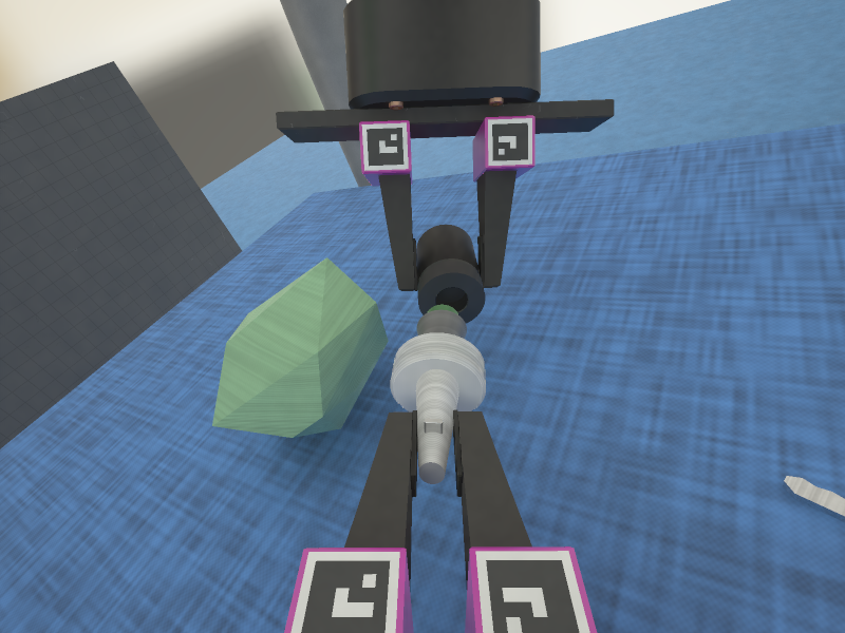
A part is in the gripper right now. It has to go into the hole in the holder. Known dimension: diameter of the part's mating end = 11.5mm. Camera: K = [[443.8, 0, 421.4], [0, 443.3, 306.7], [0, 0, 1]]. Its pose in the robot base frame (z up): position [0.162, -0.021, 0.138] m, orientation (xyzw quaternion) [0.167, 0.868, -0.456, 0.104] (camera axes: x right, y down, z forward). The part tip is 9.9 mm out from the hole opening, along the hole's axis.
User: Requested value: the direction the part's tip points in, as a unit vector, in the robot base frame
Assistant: [-0.28, -0.96, -0.03]
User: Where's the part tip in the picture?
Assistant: (442, 317)
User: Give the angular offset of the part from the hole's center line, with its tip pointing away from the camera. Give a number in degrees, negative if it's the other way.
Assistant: 1
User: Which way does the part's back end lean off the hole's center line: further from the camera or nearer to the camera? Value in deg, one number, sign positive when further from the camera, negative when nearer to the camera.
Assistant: -1
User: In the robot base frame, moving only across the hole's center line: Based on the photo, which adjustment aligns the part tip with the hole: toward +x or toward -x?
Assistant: -x
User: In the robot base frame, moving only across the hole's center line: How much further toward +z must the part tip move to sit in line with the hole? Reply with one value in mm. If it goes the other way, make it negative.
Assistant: -2
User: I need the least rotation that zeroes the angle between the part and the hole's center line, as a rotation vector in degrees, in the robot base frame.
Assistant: [-3, 1, 6]
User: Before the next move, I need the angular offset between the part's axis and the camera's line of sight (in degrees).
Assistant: 38 deg
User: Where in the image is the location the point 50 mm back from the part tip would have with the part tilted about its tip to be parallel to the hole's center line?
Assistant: (455, 438)
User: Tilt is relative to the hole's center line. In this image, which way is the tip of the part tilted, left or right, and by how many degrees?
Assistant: Right, 6 degrees
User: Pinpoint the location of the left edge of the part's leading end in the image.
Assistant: (426, 318)
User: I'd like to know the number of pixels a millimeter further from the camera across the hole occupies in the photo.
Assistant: 2.2
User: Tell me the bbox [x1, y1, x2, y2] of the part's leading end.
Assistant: [426, 304, 458, 329]
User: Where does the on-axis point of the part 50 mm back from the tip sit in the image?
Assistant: (434, 436)
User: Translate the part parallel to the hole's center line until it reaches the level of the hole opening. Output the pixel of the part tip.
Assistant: (440, 300)
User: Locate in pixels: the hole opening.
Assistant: (451, 301)
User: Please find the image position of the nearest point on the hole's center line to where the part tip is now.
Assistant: (454, 318)
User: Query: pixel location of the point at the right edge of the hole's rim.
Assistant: (467, 299)
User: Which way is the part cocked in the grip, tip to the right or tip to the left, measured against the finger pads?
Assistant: right
